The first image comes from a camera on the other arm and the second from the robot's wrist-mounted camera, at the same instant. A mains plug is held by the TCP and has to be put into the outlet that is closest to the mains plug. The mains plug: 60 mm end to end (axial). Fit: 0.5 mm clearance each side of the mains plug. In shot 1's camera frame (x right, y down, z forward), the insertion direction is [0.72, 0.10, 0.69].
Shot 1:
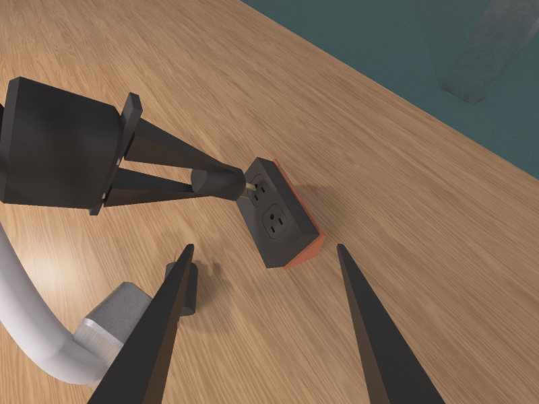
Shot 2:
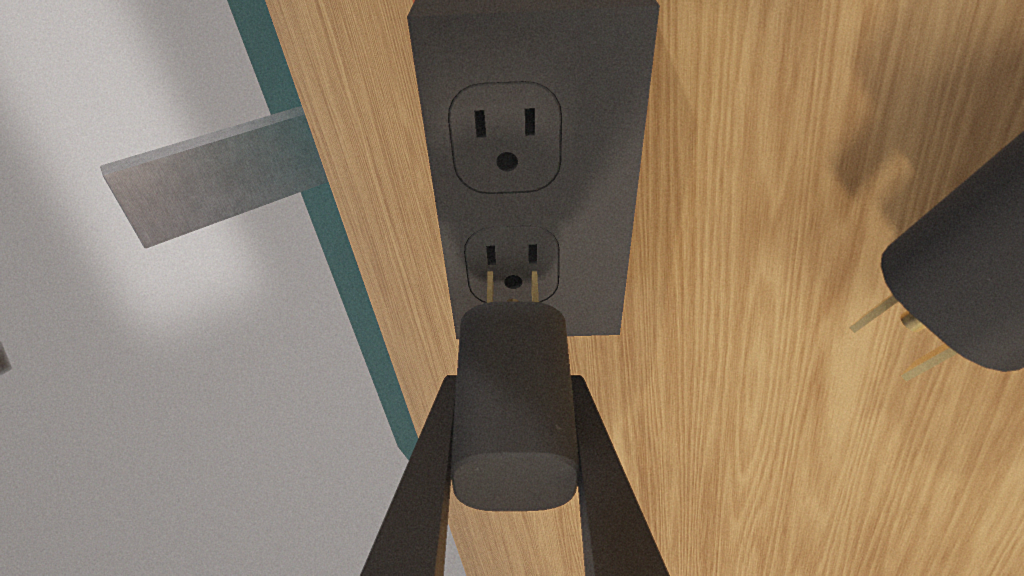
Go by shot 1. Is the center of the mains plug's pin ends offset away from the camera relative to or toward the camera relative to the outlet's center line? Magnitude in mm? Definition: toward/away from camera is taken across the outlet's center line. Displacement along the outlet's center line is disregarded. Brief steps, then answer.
Shot 1: leading end at (250, 188), outlet at (257, 190)
Shot 2: leading end at (512, 289), outlet at (512, 267)
Let g be the gap along the axis, d the offset away from shot 1's camera, and s the offset downward in shot 1
s ≈ -0.4 mm
In shot 1 it looks 7.5 mm out along the axis: 0.75 g + 0.67 d = 7.5
In shot 2 it looks -0.1 mm across the axis (right is positive): 0.67 d + 0.74 s = -0.1
Solving: g = 9.7 mm, d = 0.3 mm
Answer: Away, 0.3 mm
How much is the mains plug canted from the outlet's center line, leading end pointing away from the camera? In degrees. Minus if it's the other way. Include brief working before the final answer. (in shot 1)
If it were straight, the mains plug would be seen about 50° from end-on
It's seen about 55° from end-on
Its tail end leans 55 - 50 = 5° away from the camera, so its leading end points toward the camera
Answer: -5
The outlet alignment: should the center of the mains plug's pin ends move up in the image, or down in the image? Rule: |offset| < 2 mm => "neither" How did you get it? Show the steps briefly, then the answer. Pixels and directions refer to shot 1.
Leading end at (250, 188), outlet at (257, 190)
Gap along the axis ≈ 9.8 mm
Pushed straight in, it lands at (257, 189)
Its miss has a component of 0.4 px up in the image
Scale that way ≈ 0.93 px/mm
Offset = 0.4 / 0.93 = 0.4 mm
Answer: neither
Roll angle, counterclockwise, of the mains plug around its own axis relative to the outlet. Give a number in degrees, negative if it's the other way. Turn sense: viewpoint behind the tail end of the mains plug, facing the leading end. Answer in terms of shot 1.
-2
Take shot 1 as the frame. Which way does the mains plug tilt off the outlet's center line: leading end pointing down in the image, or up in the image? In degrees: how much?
Down, 4°
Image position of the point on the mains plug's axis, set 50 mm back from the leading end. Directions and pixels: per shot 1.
(208, 177)
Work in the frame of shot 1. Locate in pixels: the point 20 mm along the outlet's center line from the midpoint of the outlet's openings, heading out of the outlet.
(243, 187)
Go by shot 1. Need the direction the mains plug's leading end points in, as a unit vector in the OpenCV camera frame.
[0.76, 0.18, 0.62]
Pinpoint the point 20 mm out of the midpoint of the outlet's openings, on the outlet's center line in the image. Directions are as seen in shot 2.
(512, 312)
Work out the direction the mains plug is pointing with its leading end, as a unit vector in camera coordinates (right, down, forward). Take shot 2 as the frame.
[-0.01, -0.74, 0.67]
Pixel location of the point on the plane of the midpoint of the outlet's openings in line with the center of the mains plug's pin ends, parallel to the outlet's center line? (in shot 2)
(512, 268)
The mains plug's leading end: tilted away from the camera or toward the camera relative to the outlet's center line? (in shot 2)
Toward
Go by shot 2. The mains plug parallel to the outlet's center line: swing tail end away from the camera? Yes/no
No
